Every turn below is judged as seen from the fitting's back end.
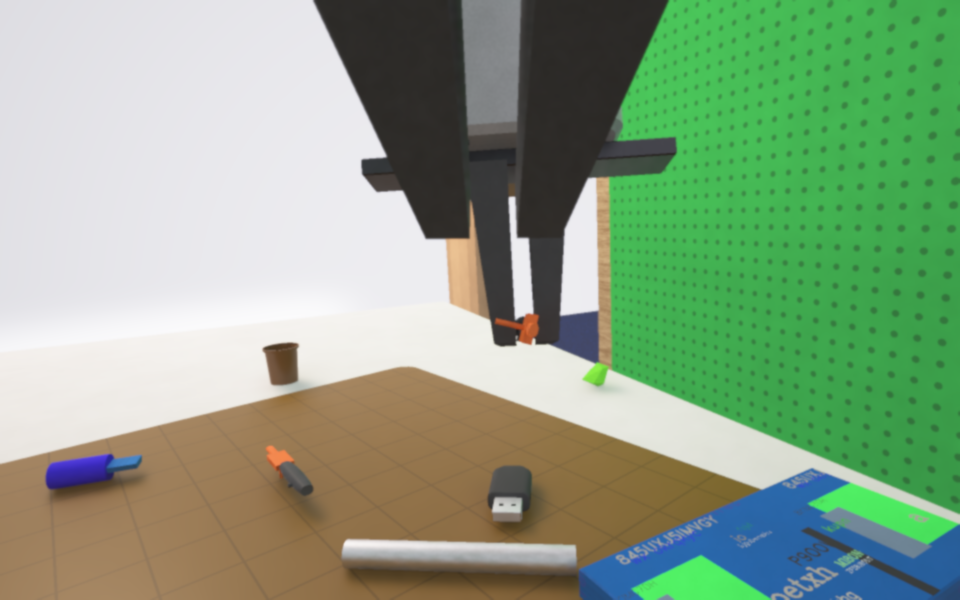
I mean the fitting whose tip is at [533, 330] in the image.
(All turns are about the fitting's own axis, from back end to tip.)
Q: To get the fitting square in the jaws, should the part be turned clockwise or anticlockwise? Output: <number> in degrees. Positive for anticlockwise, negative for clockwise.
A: -16.4

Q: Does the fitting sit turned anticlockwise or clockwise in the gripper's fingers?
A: anticlockwise
